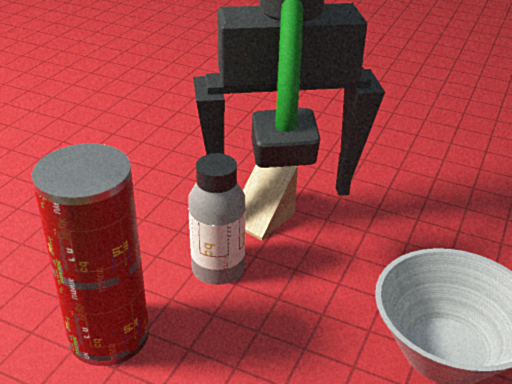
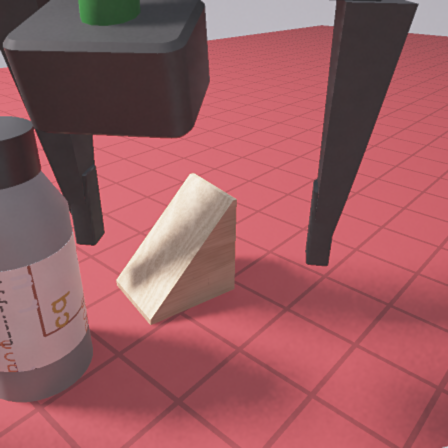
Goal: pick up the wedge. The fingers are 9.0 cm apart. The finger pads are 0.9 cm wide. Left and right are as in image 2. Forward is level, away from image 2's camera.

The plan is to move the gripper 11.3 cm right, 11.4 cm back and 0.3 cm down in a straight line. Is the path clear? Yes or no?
No
